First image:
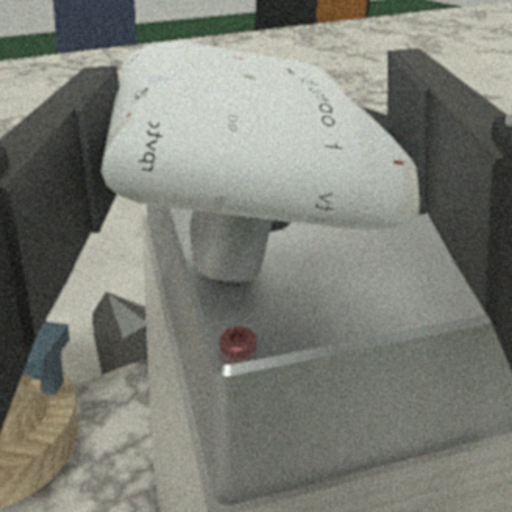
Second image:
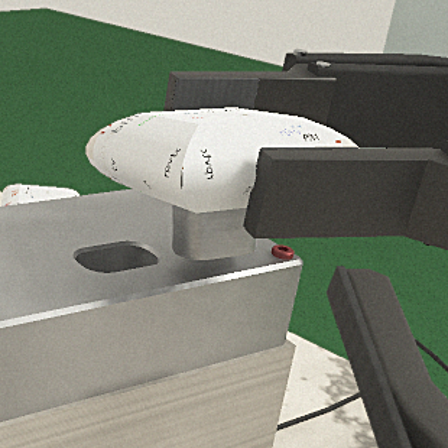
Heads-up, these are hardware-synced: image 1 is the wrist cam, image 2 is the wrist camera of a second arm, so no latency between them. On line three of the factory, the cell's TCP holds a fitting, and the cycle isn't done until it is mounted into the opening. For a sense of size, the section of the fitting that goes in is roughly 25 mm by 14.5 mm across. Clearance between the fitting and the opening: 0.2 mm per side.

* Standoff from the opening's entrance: 4 mm
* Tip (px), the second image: [214, 251]
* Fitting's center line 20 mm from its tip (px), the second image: [216, 185]
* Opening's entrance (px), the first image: [252, 206]
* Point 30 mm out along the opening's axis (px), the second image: [130, 161]
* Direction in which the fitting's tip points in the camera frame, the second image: [0.01, 0.98, 0.20]

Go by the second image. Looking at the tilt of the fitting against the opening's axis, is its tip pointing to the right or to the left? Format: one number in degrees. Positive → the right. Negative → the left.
7
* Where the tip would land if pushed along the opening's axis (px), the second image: [211, 263]

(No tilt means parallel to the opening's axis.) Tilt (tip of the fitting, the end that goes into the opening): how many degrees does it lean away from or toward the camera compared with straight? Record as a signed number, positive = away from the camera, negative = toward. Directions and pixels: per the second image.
-9°

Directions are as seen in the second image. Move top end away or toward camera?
toward
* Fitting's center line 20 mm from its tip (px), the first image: [241, 164]
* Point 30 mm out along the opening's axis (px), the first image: [253, 96]
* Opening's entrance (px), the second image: [117, 256]

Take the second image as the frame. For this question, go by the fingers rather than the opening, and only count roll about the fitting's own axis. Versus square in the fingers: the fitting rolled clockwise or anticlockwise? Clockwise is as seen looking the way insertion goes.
Anticlockwise
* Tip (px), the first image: [222, 250]
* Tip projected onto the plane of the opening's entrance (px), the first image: [222, 266]

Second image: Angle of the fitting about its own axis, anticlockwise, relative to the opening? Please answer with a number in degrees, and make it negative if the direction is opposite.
-7

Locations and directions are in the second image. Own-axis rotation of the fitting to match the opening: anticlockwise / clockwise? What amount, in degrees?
7° anticlockwise

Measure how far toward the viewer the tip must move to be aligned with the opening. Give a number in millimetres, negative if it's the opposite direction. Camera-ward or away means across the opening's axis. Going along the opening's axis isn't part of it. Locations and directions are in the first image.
-27

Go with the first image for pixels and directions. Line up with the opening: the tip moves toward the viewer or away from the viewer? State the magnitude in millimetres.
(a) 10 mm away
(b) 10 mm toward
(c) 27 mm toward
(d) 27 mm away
d
